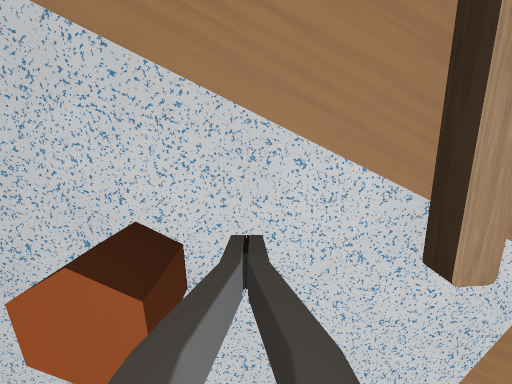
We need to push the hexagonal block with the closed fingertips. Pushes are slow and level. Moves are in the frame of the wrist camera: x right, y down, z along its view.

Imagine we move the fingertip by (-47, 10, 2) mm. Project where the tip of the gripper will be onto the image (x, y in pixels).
(162, 267)

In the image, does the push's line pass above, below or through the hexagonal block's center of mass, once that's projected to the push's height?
Through it

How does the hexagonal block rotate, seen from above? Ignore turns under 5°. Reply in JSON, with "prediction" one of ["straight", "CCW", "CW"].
{"prediction": "straight"}
